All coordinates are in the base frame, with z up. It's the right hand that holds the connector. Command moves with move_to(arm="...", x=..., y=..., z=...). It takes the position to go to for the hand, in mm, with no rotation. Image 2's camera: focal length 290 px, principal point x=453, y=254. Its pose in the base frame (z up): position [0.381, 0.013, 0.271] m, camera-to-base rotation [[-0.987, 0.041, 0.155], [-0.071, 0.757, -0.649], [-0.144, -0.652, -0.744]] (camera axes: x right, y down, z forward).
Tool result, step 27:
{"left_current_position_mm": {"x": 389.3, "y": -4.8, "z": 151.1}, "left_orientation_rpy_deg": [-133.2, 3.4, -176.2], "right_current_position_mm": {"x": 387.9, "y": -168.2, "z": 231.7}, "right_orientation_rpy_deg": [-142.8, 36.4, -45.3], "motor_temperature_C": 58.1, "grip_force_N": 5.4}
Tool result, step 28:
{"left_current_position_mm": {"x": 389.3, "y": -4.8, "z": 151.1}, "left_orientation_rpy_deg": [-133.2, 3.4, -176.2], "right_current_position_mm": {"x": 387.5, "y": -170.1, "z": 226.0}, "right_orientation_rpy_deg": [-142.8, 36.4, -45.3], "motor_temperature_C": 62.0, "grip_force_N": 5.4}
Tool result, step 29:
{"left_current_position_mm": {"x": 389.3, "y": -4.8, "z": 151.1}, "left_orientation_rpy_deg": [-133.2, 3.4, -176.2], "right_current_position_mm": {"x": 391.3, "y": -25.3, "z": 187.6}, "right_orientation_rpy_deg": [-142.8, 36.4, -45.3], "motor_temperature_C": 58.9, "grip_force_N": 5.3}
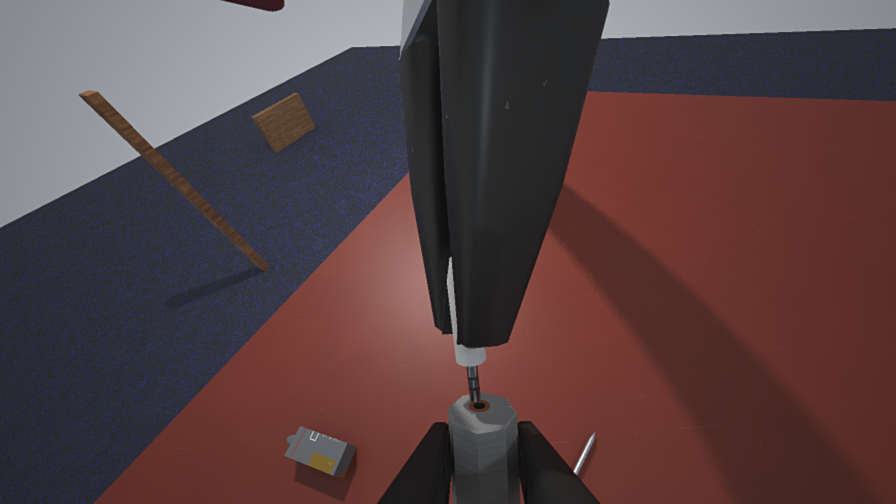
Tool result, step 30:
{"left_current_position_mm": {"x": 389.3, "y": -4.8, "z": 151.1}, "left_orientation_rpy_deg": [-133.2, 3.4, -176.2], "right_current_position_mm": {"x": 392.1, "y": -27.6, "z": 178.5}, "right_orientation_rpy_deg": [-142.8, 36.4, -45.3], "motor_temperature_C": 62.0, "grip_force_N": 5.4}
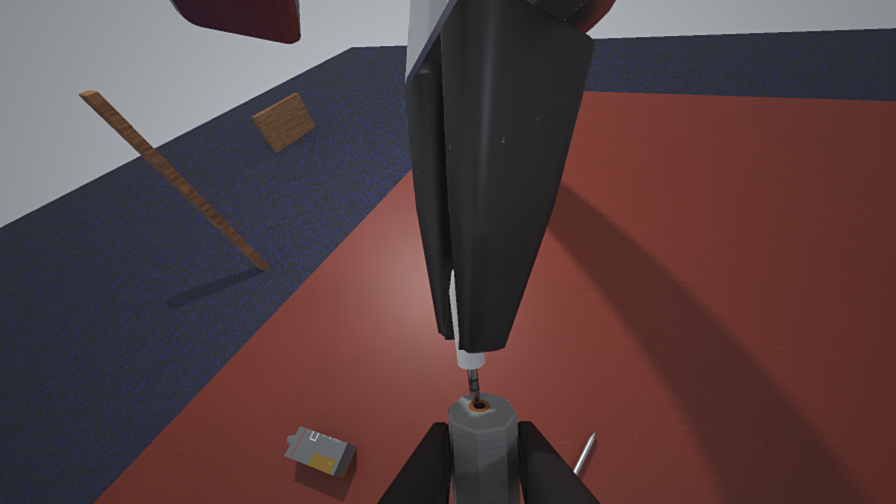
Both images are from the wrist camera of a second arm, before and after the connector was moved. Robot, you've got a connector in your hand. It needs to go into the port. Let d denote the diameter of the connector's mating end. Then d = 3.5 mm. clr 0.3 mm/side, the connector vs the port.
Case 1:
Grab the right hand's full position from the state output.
{"x": 392.1, "y": -27.6, "z": 178.5}
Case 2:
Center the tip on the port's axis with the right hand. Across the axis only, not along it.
move_to(arm="right", x=390.6, y=-25.5, z=180.6)
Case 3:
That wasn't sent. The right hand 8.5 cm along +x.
move_to(arm="right", x=477.1, y=-27.6, z=178.5)
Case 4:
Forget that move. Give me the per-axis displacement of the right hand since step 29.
{"x": 0.8, "y": -2.3, "z": -9.1}
